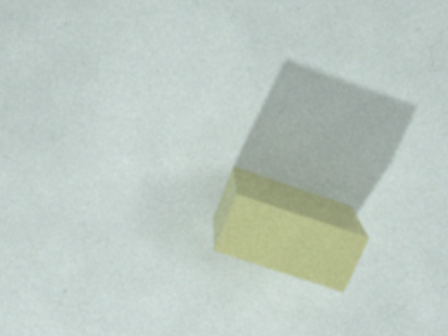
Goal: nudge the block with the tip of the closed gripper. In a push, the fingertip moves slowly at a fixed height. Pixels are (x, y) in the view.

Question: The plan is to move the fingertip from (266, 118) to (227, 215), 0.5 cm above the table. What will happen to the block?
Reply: It slides, and turns counterclockwise by about 45° (seen from above).
